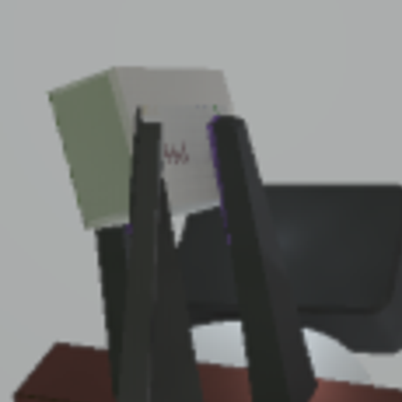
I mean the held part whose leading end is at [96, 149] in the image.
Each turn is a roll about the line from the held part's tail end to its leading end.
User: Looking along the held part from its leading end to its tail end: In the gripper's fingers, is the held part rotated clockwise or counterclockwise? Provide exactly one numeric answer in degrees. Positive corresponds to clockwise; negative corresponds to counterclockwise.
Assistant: -21

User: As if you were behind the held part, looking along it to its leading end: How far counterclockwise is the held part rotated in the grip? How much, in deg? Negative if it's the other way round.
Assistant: -21
